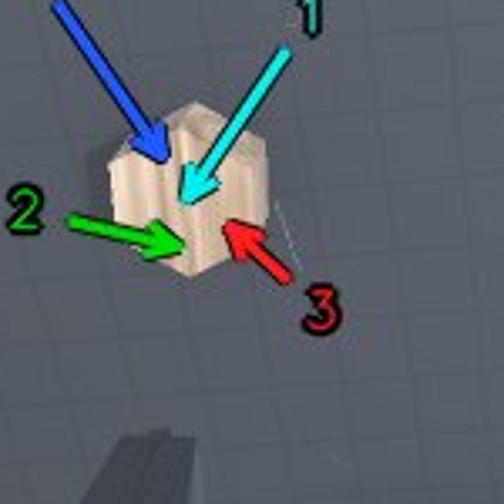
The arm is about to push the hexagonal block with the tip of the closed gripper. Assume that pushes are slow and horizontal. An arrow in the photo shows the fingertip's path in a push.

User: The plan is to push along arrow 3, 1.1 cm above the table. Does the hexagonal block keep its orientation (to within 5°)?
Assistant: Yes
